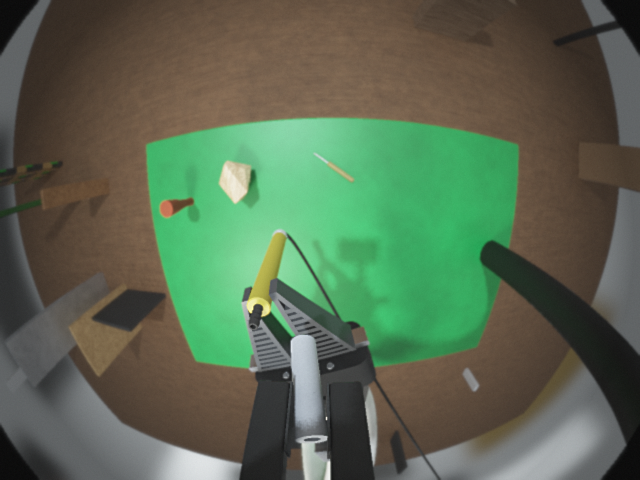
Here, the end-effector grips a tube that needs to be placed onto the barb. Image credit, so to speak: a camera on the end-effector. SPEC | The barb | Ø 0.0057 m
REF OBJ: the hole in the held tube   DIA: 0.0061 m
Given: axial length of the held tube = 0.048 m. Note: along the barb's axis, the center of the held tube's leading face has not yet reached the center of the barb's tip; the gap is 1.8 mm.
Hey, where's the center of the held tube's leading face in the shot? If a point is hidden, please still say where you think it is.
(303, 342)

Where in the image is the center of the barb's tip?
(253, 326)

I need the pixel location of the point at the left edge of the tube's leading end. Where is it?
(291, 341)

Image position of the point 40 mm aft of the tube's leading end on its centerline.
(310, 419)

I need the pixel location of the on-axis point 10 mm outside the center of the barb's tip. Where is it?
(248, 342)

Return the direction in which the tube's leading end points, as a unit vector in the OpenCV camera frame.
[-0.11, -0.43, 0.90]

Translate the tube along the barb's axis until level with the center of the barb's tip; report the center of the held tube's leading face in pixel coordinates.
(303, 339)

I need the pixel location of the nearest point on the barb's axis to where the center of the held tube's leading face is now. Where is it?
(252, 329)

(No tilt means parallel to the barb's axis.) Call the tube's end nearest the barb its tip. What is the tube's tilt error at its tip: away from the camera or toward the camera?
The tip is off by 3° toward the camera.

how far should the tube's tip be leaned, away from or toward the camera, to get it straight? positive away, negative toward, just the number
+3°

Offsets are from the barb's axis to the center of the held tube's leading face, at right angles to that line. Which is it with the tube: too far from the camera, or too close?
Too far from the camera, 3.3 mm.

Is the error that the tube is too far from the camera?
Yes
